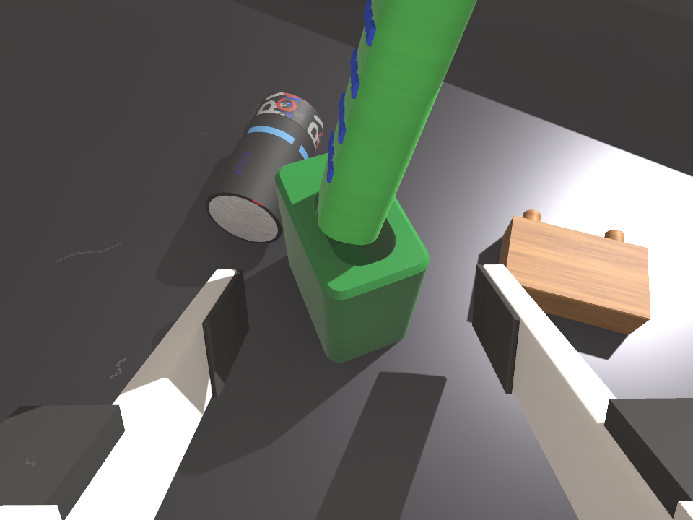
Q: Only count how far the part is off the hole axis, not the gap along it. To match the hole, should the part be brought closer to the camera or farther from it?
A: Closer
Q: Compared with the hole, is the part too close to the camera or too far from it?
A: Too far
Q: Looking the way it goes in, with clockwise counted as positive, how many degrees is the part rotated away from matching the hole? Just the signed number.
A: +24.0
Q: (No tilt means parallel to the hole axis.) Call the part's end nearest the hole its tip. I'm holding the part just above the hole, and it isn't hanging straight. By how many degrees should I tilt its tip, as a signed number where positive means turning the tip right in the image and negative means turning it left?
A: 13.6°
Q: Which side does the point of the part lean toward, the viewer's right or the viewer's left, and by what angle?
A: The viewer's left, 13.6°
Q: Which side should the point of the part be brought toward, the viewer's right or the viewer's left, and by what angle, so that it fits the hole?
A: The viewer's right, 13.6°
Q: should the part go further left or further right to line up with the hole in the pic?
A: further right
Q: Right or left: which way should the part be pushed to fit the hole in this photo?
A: It should be pushed to the right.
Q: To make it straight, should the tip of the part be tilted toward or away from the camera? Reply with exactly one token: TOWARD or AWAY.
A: AWAY
